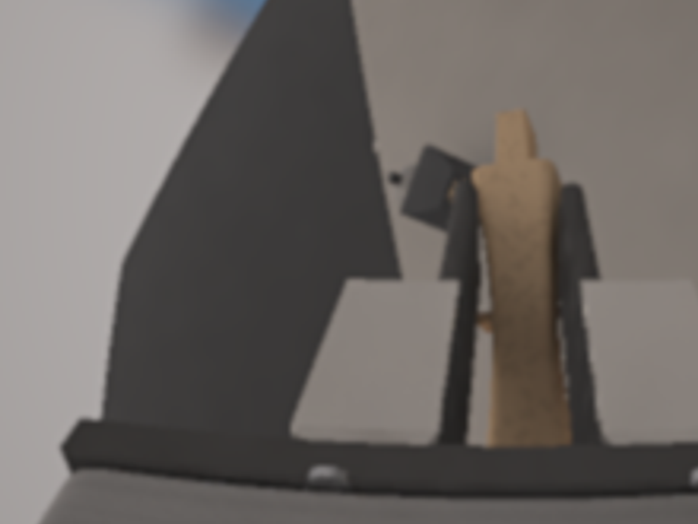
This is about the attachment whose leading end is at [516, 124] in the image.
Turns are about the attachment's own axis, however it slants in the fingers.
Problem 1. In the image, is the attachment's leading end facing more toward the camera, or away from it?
Away
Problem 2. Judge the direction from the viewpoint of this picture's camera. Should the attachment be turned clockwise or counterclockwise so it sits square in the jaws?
Clockwise
